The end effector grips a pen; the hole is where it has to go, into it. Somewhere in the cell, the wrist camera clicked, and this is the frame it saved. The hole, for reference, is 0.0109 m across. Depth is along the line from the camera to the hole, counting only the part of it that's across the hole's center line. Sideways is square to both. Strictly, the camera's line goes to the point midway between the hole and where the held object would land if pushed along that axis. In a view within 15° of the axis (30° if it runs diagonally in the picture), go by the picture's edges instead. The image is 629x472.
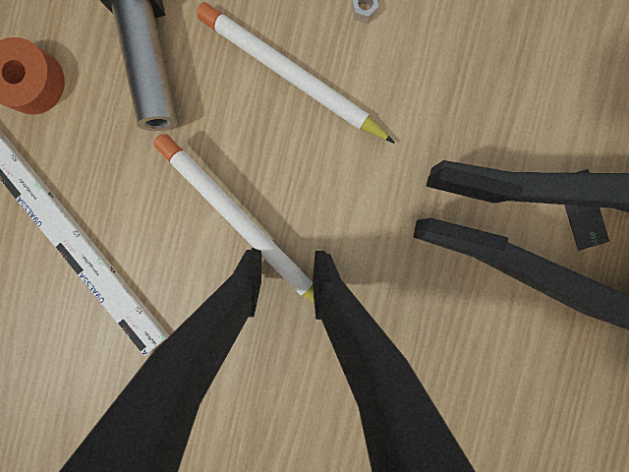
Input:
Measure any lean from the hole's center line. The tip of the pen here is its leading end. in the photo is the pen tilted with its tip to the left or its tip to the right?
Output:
left
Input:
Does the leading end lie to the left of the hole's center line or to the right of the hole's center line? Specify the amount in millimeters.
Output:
0.4 mm left
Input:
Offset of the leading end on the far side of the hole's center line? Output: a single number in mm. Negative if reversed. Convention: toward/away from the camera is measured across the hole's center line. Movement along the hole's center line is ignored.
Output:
-4.0
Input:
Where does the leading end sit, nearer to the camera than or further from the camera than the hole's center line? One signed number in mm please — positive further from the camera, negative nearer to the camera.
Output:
-4.0
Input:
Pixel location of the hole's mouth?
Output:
[157, 124]
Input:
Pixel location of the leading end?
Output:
[160, 139]
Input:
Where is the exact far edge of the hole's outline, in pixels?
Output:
[158, 127]
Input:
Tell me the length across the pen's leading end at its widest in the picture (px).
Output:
14
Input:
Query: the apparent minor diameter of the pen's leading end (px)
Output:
7
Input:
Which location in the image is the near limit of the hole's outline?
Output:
[156, 119]
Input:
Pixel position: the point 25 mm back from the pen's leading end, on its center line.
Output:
[193, 173]
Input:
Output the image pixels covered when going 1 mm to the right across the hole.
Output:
2.0
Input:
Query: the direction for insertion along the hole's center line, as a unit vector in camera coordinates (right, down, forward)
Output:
[-0.21, -0.98, 0.00]
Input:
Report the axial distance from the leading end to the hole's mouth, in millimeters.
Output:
9.9
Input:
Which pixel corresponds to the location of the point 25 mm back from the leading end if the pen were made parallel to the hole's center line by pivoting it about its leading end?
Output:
[170, 186]
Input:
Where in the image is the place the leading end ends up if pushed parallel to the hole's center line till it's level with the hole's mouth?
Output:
[156, 121]
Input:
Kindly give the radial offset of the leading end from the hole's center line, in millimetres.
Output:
4.0
